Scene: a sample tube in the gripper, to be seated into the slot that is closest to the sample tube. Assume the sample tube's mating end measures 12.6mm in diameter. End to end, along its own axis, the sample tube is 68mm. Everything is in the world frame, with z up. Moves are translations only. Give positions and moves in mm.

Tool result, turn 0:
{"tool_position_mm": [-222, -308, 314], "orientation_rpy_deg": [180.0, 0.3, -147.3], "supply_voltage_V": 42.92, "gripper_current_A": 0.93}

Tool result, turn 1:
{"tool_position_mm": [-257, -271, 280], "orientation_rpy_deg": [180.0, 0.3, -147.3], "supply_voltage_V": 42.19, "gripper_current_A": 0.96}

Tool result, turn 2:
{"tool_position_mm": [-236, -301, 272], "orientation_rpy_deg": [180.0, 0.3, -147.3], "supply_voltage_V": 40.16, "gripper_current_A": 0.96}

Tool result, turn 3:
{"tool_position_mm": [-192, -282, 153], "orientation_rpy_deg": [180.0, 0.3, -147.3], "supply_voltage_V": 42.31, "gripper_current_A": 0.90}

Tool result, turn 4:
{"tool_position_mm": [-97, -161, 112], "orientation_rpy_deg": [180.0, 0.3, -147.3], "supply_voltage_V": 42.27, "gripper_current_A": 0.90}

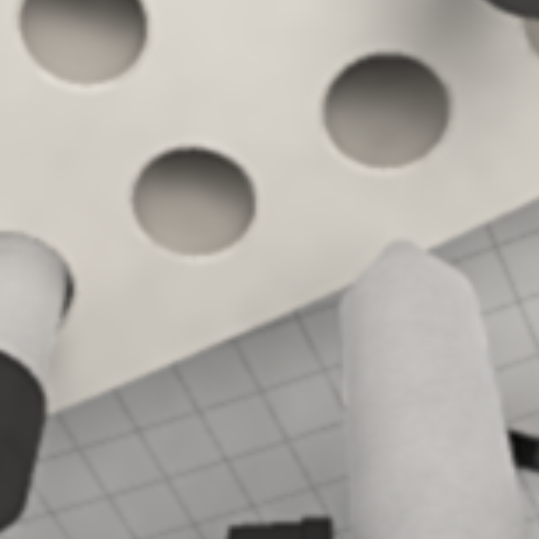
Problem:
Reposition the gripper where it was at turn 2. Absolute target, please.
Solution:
[-236, -301, 272]

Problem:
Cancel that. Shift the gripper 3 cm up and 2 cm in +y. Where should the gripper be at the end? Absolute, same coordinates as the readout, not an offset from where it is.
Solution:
[-97, -141, 142]

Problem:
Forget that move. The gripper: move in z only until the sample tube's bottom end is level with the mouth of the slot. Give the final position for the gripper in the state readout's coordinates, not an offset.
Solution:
[-97, -161, 82]

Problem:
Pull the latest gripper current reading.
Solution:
0.90 A
